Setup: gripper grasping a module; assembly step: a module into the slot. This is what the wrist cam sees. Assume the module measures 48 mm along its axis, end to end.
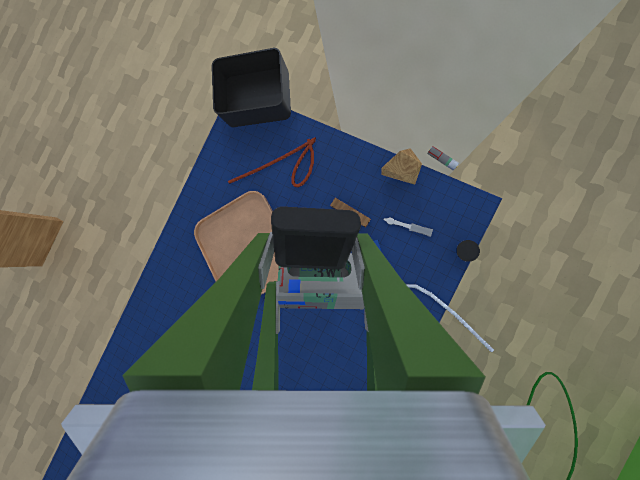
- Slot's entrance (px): [319, 267]
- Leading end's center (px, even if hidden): [311, 258]
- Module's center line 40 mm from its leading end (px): [315, 227]
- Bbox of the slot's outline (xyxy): [287, 257, 351, 277]
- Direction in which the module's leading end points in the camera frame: [-0.09, 0.49, 0.87]
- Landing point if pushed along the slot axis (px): [310, 273]

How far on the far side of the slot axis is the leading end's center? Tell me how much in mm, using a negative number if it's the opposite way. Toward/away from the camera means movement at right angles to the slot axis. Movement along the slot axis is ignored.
-6

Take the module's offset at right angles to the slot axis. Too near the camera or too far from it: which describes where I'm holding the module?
Too near the camera.

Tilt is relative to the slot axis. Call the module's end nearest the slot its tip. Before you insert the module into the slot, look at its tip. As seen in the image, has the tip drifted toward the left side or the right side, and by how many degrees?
The left side, 3 degrees

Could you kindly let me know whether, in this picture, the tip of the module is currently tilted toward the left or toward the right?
The tip is tilted toward the left.
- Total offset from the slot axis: 9 mm
